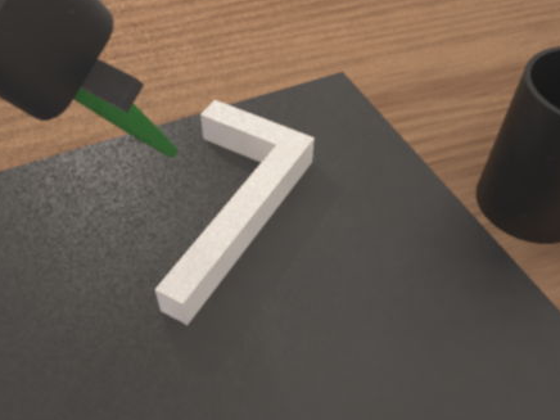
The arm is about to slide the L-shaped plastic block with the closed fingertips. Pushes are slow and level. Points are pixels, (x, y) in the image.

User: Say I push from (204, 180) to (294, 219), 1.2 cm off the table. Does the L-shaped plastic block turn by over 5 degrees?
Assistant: Yes
